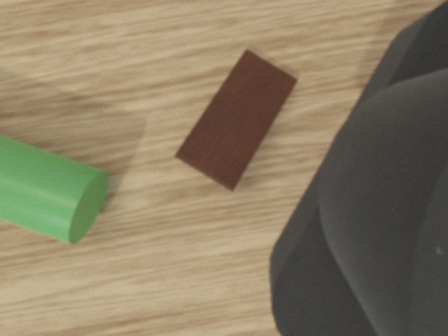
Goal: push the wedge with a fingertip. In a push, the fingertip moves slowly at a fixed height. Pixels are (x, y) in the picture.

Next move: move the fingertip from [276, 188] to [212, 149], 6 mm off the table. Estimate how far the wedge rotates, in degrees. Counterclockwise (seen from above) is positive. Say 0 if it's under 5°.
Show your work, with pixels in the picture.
In the picture, it goes mostly left.
The center of mass is at [231, 130].
The push's line passes below the center of mass.
Pushing left, below the center of mass, turns it clockwise.
Answer: -22
